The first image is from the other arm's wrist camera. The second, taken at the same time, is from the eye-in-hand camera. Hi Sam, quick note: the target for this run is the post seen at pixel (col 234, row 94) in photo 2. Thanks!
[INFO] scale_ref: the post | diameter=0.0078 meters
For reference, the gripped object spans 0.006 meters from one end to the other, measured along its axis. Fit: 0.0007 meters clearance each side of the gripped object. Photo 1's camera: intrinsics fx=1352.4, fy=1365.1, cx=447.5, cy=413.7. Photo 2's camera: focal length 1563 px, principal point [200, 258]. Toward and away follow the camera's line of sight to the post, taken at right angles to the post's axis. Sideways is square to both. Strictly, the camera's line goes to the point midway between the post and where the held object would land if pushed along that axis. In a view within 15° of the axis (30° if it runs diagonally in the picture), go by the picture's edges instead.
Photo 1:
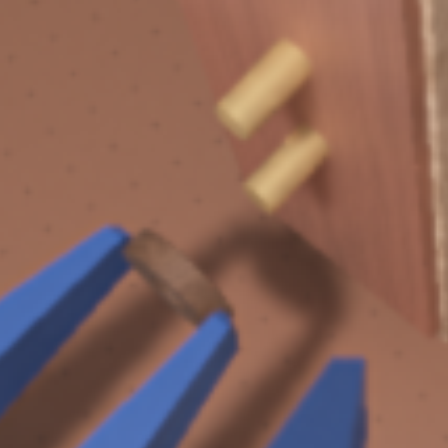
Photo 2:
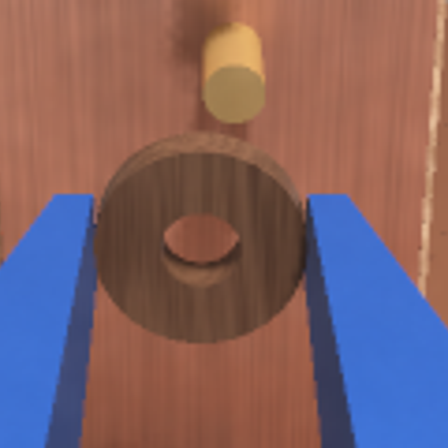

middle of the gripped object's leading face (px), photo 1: [189, 272]
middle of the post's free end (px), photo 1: [257, 199]
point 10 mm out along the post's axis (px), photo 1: [222, 236]
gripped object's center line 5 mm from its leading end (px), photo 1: [171, 290]
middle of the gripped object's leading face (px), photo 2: [201, 227]
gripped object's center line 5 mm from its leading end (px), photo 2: [200, 246]
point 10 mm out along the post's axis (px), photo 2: [236, 124]
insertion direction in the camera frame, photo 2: [0.00, -0.45, 0.89]
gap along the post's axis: 17.8 mm
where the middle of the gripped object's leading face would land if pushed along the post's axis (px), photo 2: [201, 167]
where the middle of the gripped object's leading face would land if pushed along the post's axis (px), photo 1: [250, 208]
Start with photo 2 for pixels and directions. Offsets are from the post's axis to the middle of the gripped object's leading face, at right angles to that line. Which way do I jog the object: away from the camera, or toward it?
toward
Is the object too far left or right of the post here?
left
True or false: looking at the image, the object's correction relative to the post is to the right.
True
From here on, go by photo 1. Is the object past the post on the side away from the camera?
Yes
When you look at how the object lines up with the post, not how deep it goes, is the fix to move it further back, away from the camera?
No
